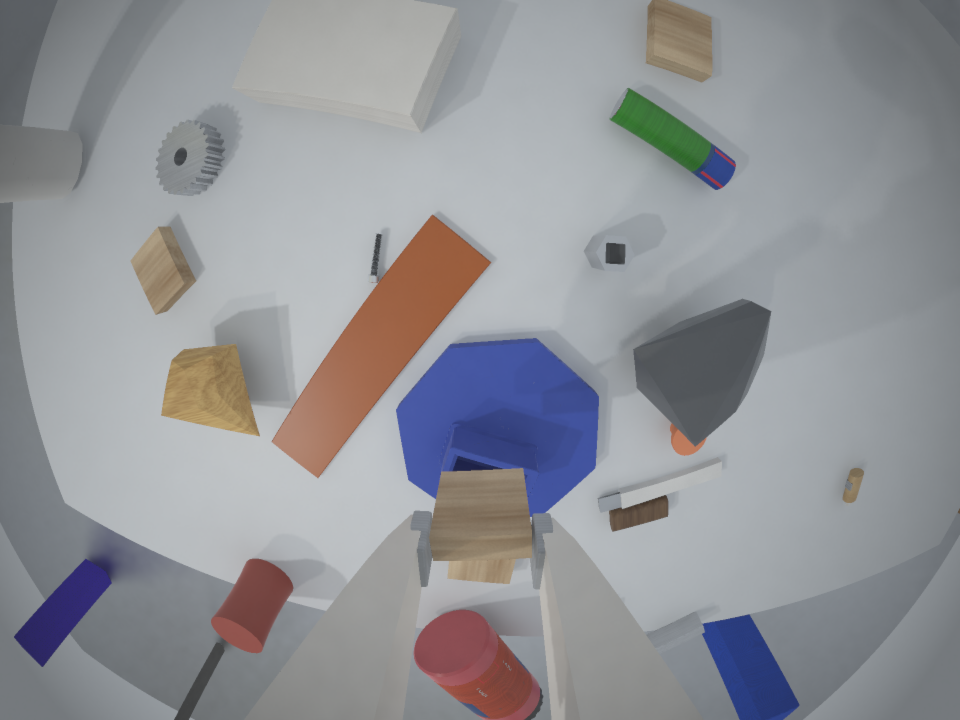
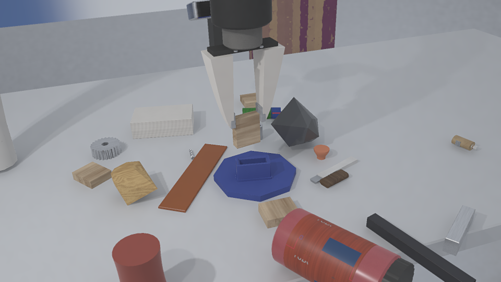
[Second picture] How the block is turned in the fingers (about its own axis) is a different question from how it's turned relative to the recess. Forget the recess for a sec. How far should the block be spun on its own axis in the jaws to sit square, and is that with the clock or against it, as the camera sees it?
5 degrees with the clock
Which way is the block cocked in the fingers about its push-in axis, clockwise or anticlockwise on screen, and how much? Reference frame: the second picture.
anticlockwise, 5°
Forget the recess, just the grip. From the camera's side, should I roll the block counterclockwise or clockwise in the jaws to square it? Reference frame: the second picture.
clockwise
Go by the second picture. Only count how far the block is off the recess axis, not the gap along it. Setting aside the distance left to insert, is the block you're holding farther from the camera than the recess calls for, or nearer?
Farther
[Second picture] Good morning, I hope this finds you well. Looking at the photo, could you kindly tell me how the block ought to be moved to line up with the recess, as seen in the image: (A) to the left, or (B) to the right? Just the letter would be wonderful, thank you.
B
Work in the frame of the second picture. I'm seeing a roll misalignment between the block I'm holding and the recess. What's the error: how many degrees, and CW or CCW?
22° CCW
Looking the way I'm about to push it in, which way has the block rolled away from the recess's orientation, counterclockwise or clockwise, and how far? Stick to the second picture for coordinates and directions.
Counterclockwise, 22°.
